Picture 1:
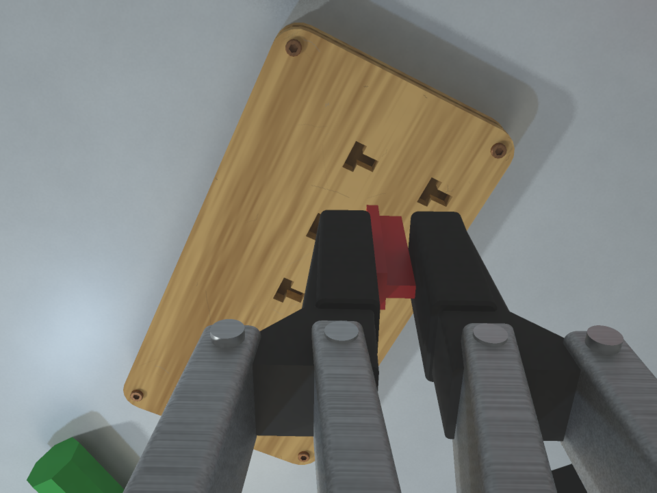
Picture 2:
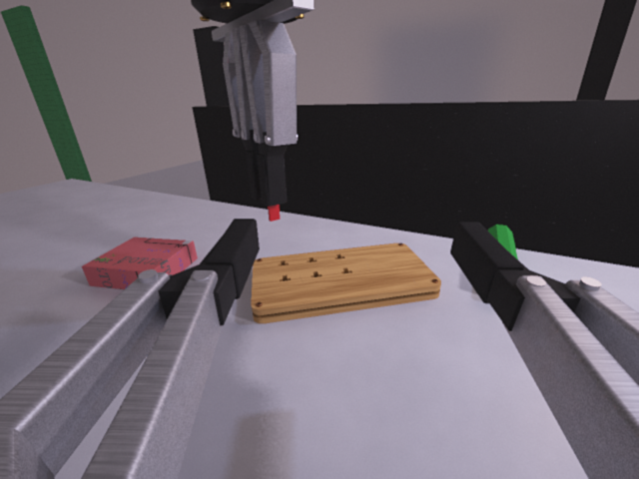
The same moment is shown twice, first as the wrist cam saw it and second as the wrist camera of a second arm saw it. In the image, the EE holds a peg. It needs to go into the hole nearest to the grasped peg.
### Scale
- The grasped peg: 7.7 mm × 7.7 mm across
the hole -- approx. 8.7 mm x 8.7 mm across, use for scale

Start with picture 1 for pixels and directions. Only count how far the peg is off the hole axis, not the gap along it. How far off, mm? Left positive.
-2.9 mm
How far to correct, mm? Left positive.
2.9 mm
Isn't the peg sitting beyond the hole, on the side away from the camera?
No
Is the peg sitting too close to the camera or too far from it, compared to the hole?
Too close
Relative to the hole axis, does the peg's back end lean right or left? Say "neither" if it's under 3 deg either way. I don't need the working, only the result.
neither
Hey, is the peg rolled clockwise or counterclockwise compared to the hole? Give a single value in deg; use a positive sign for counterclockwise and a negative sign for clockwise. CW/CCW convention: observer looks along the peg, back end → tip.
25
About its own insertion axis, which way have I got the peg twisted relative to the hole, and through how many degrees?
Counterclockwise, through 25 degrees.
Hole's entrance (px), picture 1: [362, 160]
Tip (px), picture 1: [383, 221]
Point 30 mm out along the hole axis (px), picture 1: [367, 200]
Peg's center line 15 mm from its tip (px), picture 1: [388, 253]
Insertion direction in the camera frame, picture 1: [0.01, -0.46, 0.89]
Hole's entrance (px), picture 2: [284, 278]
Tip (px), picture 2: [272, 218]
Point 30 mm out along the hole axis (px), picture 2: [281, 244]
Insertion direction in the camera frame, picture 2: [0.03, 0.90, 0.43]
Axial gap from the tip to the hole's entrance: 5.06 cm
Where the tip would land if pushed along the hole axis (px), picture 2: [279, 278]
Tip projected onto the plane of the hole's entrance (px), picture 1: [370, 148]
